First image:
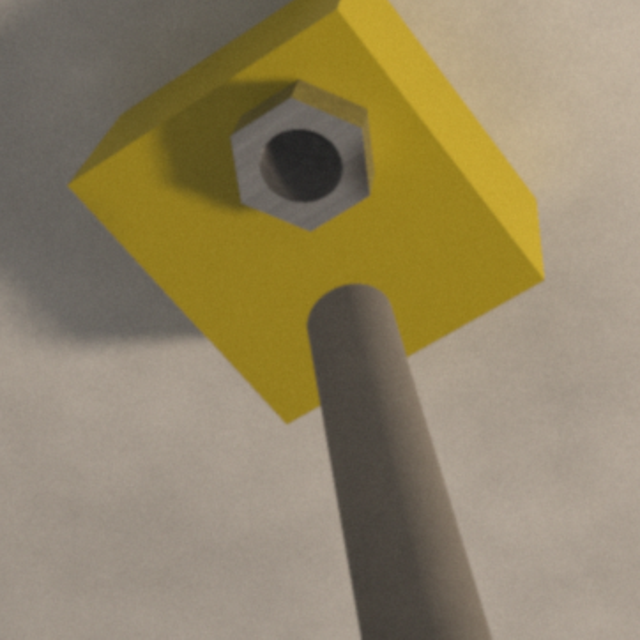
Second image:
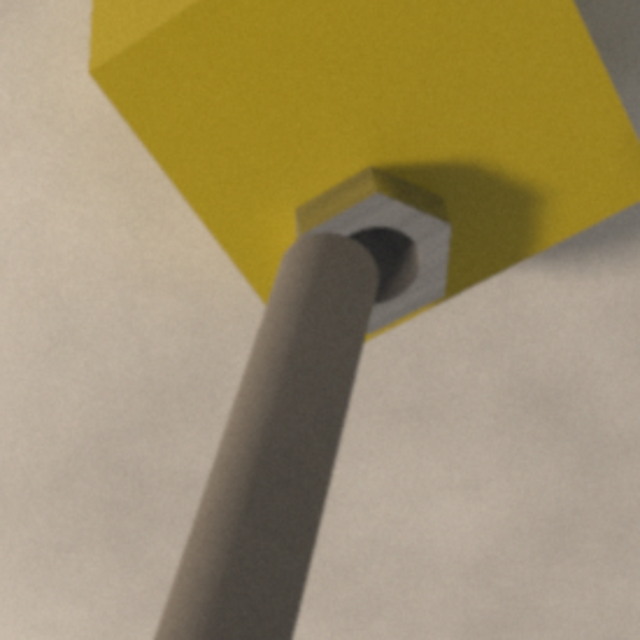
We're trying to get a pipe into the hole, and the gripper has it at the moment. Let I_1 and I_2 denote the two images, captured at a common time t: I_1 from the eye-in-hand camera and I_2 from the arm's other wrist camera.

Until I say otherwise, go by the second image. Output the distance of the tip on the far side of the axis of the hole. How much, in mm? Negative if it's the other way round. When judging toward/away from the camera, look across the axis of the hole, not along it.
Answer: -15.1

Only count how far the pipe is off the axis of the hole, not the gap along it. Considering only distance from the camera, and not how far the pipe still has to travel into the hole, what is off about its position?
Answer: It is too close to the camera

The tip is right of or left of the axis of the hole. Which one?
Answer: left

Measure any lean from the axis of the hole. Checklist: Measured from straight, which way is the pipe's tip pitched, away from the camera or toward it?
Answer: The tip is pitched 5° away from the camera.

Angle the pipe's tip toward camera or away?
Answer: toward
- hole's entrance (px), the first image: (301, 166)
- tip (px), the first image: (350, 320)
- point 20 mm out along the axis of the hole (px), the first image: (277, 237)
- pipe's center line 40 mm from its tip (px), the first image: (405, 554)
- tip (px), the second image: (328, 275)
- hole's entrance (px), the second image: (373, 266)
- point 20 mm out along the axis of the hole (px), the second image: (393, 355)
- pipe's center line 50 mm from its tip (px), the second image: (244, 566)
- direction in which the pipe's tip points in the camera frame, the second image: [0.26, -0.67, 0.69]
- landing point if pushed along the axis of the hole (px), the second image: (312, 185)
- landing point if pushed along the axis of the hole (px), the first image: (365, 238)
